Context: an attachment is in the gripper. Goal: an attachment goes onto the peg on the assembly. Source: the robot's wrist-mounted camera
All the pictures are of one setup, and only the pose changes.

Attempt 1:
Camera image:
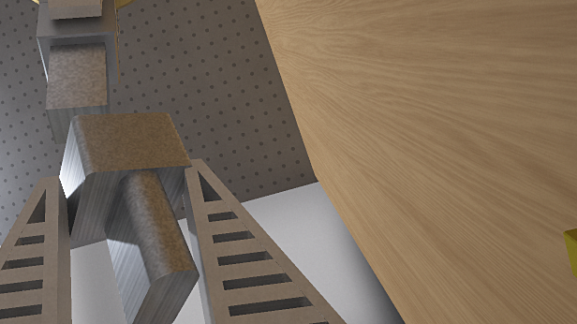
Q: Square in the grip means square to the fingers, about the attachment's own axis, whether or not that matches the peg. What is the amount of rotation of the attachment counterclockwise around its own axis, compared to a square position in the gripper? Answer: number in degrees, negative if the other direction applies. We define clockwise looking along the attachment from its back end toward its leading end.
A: -18
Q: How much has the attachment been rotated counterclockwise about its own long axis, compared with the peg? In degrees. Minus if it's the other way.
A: -17
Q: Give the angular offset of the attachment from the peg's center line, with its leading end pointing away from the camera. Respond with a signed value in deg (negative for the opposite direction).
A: 7

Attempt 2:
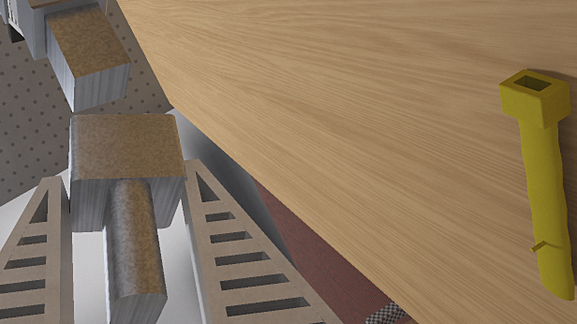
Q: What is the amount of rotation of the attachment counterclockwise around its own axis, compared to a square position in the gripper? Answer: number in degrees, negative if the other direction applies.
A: -10
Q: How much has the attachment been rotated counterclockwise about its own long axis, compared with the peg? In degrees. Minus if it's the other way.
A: -1
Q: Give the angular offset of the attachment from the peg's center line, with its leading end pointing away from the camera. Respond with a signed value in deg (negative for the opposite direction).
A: 12

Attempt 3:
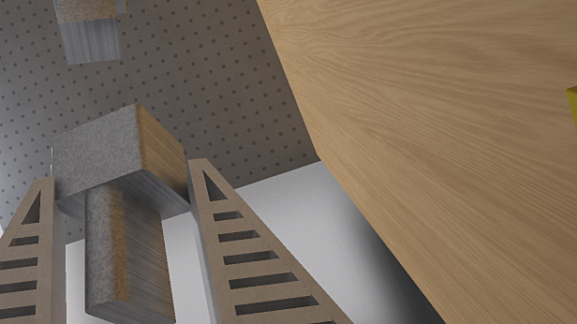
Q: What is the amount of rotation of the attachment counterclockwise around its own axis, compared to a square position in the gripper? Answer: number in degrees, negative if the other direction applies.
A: 27
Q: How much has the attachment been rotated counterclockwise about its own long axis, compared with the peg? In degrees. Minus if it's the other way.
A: 27
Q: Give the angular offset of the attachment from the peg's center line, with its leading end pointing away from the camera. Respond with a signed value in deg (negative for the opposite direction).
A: -2

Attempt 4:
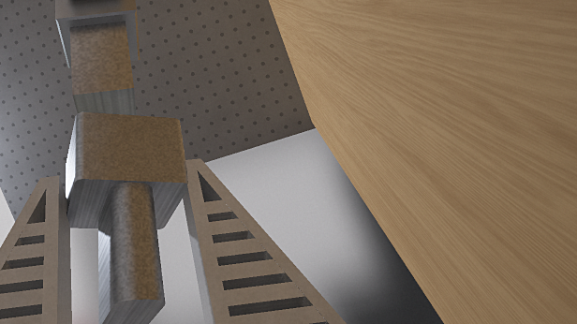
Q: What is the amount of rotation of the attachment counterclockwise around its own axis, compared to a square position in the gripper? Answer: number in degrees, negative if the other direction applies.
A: -15
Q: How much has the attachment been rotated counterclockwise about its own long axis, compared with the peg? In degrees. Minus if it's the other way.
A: -15
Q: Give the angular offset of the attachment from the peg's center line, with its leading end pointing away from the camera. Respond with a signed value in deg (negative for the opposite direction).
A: 3

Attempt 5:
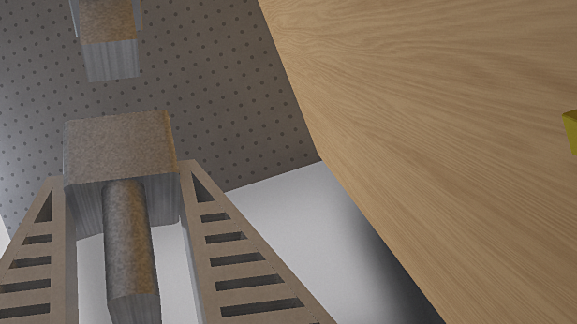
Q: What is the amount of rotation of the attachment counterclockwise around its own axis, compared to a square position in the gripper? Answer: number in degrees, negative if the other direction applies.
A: 0
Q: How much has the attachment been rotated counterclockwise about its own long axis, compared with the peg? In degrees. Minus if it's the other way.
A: 0
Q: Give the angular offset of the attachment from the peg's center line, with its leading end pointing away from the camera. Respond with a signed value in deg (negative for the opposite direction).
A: 0

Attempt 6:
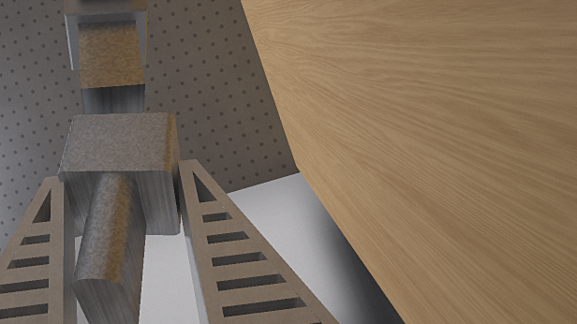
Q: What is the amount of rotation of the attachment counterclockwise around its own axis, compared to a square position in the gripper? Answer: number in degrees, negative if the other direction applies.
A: 4
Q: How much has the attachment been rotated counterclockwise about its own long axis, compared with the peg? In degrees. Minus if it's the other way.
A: 8
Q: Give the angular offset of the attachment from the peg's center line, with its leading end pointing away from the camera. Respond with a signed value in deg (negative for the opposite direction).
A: 8

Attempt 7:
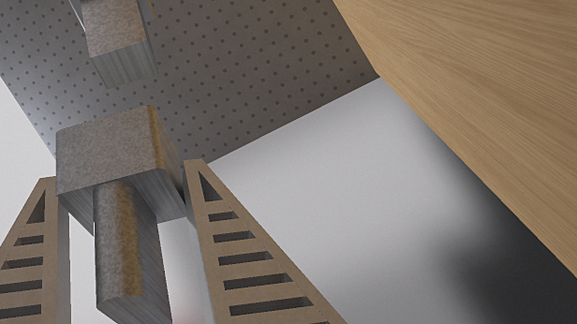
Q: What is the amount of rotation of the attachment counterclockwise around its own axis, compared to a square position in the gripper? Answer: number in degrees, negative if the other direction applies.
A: 15
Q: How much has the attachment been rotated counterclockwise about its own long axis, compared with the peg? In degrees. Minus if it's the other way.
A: 3
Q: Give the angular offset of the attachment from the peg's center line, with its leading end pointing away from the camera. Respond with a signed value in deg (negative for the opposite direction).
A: 5

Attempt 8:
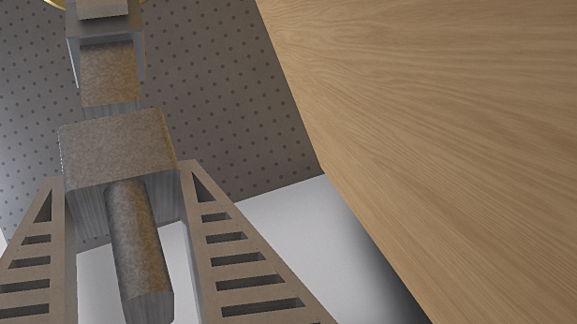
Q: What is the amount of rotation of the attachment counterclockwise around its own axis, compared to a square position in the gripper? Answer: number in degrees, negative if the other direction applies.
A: 0
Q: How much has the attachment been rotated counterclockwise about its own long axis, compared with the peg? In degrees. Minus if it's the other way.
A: 0
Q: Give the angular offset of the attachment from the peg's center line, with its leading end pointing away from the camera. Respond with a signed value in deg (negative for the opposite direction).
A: -1
